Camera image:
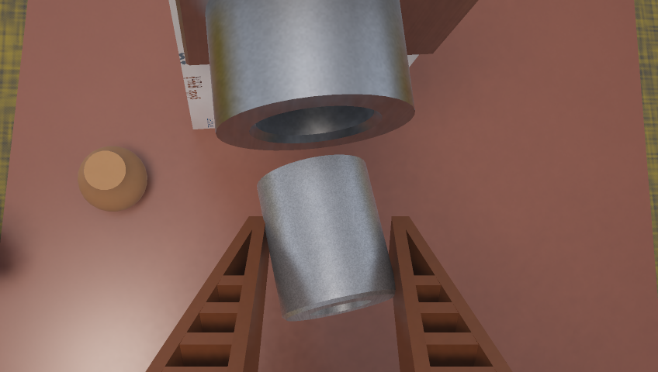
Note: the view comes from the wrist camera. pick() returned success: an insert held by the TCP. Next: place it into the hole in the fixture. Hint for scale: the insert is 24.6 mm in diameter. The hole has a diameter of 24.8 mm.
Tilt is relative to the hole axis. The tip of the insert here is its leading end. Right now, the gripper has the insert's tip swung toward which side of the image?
Left
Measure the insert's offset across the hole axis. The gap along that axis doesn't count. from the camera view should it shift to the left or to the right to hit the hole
to the right
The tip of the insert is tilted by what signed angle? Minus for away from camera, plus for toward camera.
-8°
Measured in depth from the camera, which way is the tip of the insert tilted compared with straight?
Away from the camera
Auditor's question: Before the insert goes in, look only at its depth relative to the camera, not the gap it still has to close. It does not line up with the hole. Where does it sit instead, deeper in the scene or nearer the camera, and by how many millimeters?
Deeper in the scene, 9.2 mm
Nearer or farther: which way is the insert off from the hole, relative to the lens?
Farther
